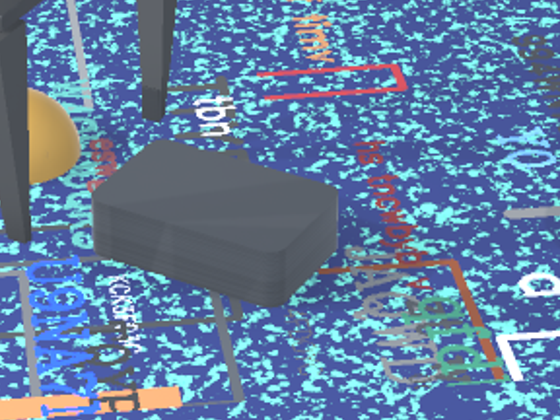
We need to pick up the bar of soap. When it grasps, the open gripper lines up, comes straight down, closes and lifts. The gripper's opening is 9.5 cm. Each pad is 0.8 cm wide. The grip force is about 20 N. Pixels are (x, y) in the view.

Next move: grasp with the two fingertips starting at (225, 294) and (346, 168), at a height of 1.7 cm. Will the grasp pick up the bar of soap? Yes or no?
Yes
